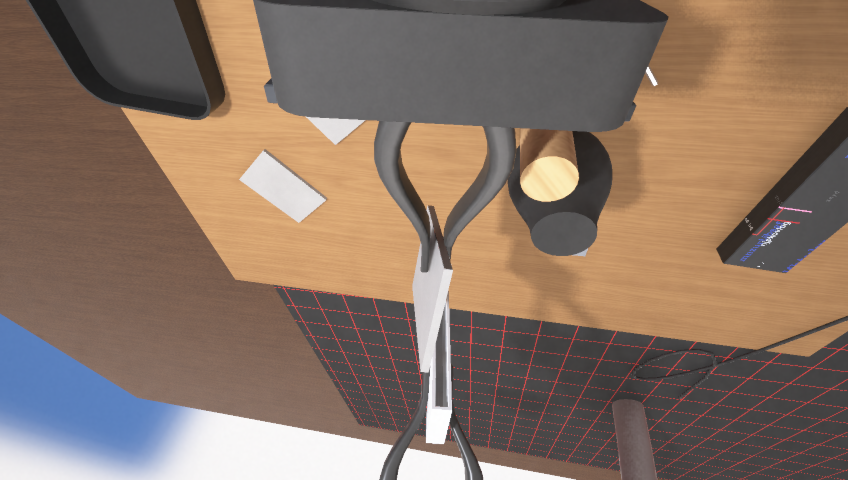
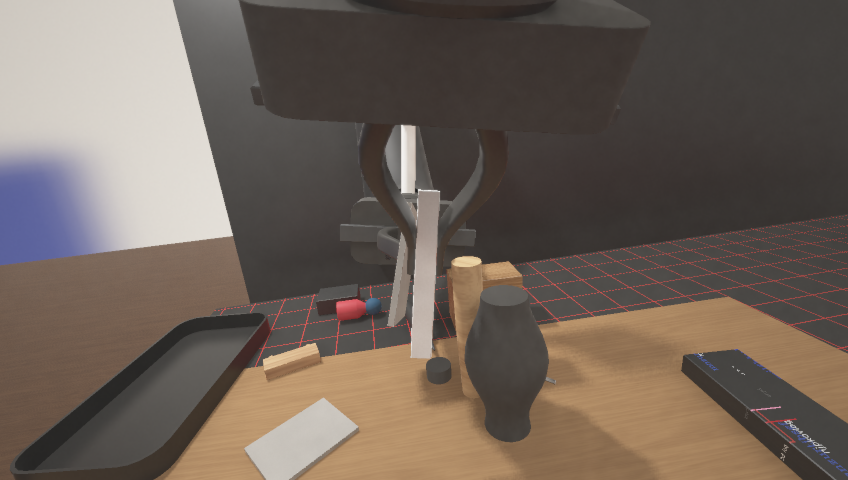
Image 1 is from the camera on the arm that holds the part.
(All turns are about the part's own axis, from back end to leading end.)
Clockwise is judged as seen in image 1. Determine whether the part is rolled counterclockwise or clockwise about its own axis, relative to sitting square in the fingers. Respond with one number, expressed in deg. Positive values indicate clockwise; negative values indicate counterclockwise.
-6
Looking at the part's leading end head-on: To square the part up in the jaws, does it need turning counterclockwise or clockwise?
counterclockwise
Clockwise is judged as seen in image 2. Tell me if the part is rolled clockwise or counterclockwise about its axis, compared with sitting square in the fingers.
clockwise
